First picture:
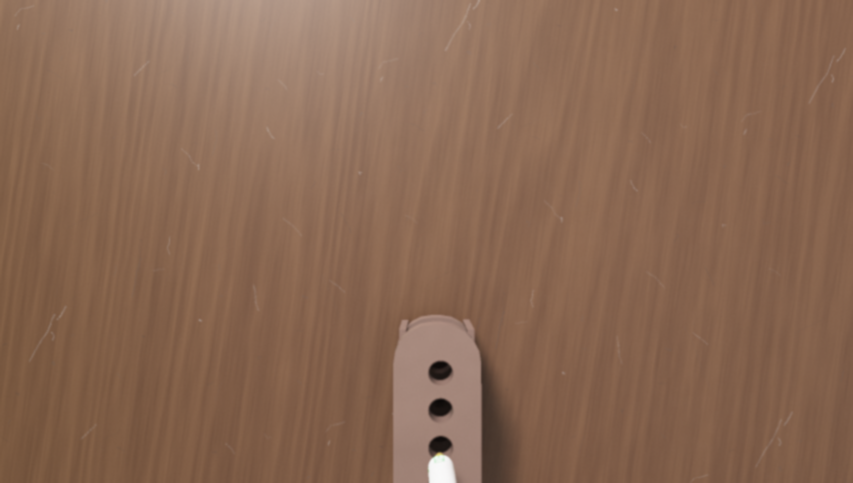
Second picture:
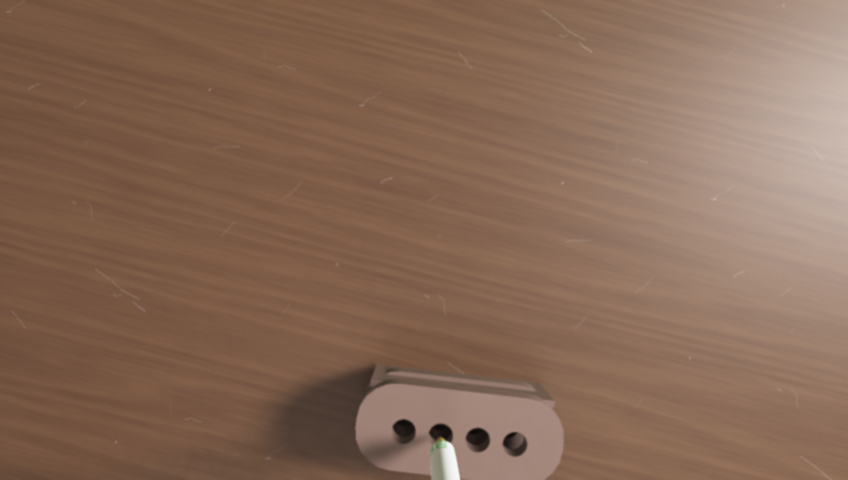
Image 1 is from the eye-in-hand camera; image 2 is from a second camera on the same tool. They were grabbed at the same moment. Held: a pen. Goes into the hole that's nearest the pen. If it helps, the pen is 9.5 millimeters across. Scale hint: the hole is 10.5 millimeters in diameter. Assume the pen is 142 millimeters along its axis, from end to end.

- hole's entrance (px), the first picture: (440, 448)
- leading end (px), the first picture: (439, 453)
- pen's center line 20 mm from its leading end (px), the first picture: (441, 473)
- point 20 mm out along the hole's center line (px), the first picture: (442, 469)
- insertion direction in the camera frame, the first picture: [0.00, 0.00, 1.00]
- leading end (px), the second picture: (439, 437)
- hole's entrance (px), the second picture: (440, 435)
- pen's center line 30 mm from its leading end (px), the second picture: (444, 471)
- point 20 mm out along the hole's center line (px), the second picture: (442, 455)
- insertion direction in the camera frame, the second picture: [0.00, 0.00, 1.00]
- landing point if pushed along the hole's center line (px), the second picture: (439, 434)
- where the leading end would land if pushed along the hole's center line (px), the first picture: (439, 449)
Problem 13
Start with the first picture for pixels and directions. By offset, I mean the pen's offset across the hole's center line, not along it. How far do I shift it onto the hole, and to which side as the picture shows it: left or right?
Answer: 0.7 mm to the right
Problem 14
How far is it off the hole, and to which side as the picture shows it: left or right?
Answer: 0.7 mm to the left
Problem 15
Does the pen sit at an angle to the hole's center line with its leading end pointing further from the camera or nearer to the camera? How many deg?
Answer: further, 1°
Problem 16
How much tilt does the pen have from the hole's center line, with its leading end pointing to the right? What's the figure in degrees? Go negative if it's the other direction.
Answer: -1
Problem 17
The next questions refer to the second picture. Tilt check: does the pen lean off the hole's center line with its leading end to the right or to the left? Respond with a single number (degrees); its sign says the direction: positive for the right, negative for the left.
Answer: -1
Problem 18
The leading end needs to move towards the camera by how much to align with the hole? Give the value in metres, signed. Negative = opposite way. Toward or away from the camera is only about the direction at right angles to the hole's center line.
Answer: -0.0008
